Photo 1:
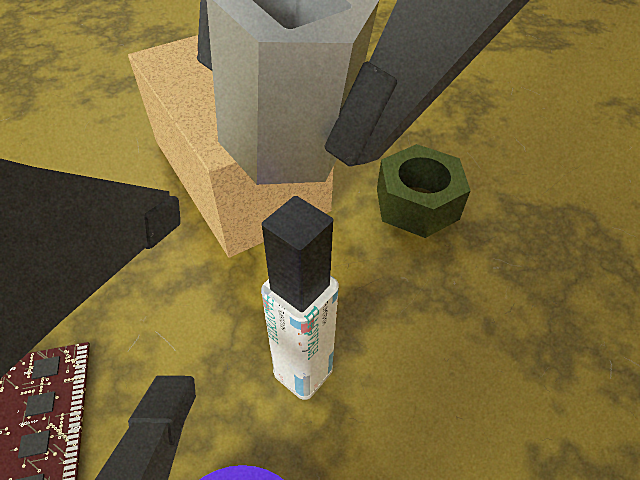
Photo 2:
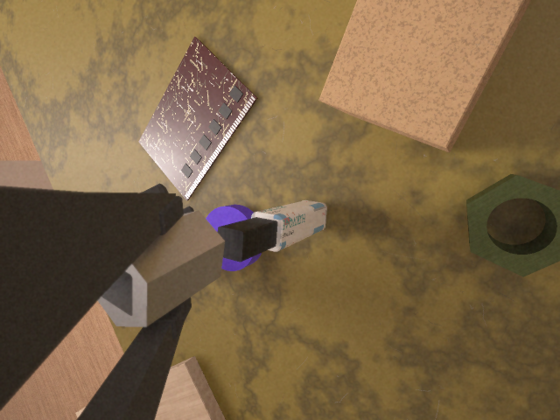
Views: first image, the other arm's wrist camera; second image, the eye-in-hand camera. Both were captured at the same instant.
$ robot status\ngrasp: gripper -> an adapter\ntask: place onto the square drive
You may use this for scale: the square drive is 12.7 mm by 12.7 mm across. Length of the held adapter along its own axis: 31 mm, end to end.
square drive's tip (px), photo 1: [297, 221]
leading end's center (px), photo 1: [284, 141]
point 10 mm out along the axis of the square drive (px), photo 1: [296, 191]
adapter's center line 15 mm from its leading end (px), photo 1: [289, 81]
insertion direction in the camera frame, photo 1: [-0.01, 0.63, 0.78]
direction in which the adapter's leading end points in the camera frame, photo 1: [-0.12, 0.55, 0.82]
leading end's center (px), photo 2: [196, 245]
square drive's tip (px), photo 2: [229, 244]
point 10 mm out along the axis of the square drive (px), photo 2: [213, 249]
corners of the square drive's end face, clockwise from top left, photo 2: [217, 226], [243, 231], [241, 262], [216, 255]
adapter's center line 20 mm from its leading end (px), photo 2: [148, 269]
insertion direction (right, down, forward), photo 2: [0.47, -0.12, 0.87]
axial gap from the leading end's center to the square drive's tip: 21.0 mm
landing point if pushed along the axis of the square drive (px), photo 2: [233, 234]
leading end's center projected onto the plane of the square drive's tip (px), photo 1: [288, 209]

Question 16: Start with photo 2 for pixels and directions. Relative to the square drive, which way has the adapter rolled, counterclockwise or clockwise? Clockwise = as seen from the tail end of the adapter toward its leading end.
clockwise

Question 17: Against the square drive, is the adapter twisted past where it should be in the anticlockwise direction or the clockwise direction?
clockwise

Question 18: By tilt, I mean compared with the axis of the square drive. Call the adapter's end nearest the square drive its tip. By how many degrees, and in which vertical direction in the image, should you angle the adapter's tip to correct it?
7° down

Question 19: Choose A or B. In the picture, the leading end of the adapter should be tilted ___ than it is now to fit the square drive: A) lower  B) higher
A

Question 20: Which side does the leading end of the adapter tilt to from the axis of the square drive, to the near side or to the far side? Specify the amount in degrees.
3 deg to the near side

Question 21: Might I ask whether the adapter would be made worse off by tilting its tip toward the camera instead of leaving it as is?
Yes

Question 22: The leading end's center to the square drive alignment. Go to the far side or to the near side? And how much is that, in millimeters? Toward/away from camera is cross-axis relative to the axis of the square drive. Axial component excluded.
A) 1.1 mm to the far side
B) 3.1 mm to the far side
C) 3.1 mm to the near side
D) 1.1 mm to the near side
B

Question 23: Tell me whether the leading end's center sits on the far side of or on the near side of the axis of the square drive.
near side

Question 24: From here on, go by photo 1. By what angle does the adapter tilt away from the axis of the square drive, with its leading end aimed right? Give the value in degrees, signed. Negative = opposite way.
-6
